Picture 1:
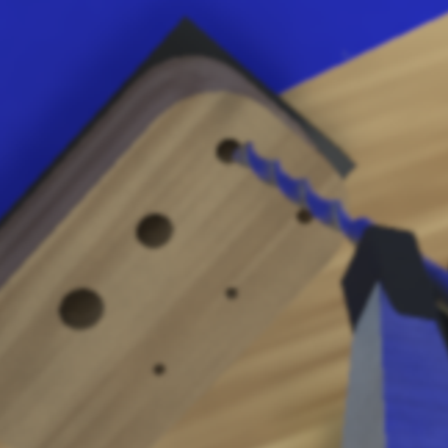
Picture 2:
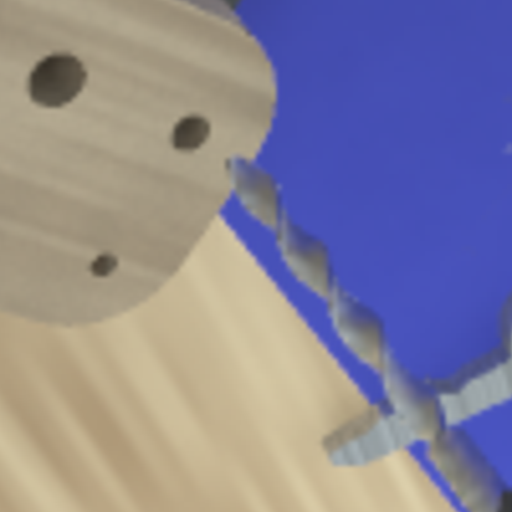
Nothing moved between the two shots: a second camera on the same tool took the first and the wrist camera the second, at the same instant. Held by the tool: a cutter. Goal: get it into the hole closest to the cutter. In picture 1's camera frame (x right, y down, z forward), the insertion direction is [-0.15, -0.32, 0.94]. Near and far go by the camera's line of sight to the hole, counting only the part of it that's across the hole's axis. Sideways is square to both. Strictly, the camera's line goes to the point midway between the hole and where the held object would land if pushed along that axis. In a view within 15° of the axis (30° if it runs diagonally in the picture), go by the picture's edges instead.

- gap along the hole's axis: 6.0 mm
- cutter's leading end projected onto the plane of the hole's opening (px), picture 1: (232, 136)
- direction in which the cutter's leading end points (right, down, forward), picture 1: [-0.30, -0.25, 0.92]
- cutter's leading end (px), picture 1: (242, 151)
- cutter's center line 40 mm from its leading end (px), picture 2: (484, 493)
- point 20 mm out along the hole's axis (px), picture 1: (265, 206)
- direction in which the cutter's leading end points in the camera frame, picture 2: [-0.43, -0.68, 0.60]
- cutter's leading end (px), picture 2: (239, 165)
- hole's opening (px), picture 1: (228, 151)
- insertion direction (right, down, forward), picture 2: [-0.34, -0.60, 0.73]
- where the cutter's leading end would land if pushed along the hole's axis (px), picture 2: (213, 129)
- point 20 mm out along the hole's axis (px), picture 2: (282, 260)
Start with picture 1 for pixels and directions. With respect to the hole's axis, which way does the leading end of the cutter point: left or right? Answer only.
left
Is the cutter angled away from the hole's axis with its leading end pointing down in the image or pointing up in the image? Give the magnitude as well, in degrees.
down, 4 deg
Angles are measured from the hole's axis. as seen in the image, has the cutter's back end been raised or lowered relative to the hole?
it's been raised.
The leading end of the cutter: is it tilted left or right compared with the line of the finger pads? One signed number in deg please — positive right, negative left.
-10
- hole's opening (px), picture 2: (190, 133)
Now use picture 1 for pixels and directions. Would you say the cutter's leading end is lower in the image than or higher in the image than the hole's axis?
higher
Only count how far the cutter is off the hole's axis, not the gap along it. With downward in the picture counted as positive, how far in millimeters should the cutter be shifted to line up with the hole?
+2.1 mm
